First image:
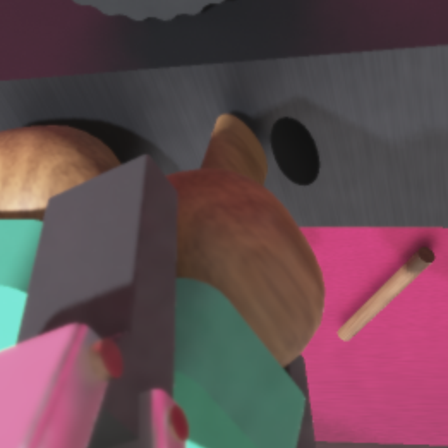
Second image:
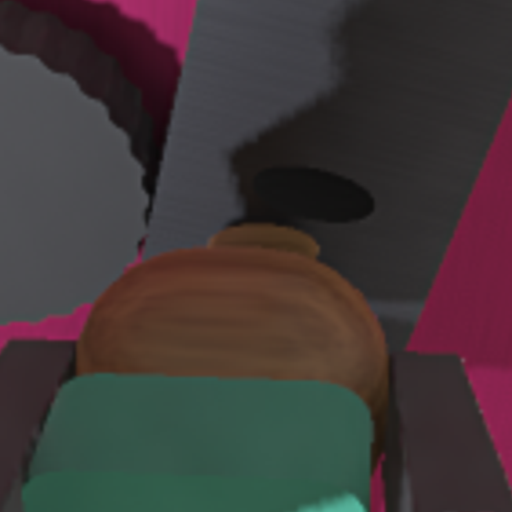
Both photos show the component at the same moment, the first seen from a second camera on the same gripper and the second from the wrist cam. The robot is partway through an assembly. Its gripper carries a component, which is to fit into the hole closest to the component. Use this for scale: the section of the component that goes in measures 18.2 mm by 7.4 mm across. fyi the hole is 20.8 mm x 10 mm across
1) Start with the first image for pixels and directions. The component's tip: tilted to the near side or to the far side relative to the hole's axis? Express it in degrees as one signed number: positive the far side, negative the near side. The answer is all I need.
4
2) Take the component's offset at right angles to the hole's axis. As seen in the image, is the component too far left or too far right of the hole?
Too far left
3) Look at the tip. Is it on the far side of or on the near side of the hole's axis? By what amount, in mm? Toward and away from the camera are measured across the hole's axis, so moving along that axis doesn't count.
Near side, 2.0 mm
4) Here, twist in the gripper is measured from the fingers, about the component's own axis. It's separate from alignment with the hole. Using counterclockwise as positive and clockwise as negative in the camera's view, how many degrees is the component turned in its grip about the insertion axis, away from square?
+3°
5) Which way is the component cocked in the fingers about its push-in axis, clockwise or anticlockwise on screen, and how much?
anticlockwise, 3°
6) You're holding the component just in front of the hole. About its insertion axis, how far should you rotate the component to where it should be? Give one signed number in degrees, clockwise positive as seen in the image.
+16°
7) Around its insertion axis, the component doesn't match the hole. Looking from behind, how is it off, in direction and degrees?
Counter-clockwise by 16°
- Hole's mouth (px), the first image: x=295, y=152
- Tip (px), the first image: x=243, y=144
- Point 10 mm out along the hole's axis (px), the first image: x=286, y=187
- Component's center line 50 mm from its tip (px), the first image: x=183, y=335
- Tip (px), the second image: x=263, y=242
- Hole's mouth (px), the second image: x=314, y=194
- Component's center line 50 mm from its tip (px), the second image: x=223, y=456
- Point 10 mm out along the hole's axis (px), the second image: x=313, y=230
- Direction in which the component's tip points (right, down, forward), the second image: [0.05, -0.60, 0.80]
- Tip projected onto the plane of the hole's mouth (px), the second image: x=264, y=231
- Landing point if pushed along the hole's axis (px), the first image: x=246, y=133
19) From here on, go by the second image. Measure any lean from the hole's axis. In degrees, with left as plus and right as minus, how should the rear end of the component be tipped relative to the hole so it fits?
-3°
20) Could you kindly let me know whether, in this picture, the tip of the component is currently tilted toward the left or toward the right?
The tip is tilted toward the right.
